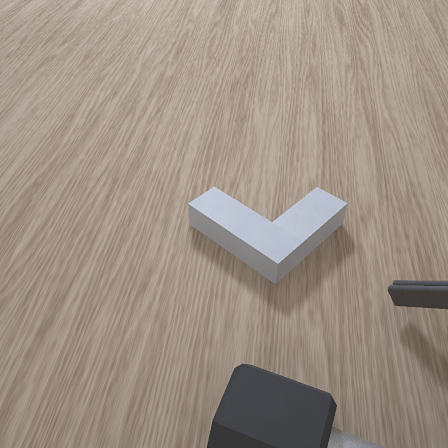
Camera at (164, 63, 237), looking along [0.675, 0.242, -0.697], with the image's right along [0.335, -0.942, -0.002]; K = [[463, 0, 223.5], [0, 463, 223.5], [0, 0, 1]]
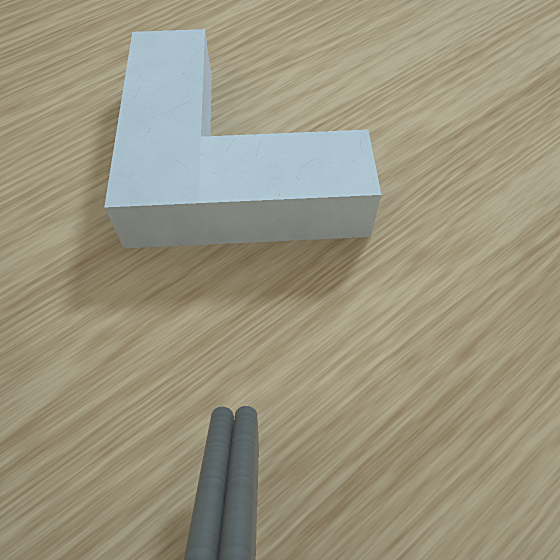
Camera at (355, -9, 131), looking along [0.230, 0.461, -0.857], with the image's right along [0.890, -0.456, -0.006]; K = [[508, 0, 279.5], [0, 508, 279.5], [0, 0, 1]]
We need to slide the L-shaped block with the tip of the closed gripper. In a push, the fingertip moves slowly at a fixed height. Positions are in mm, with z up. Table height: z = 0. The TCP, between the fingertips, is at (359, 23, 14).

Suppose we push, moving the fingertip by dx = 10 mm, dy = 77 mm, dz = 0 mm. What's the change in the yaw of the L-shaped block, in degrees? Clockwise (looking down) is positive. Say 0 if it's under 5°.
13

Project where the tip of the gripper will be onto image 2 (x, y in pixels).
(161, 187)

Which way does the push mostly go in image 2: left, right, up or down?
up
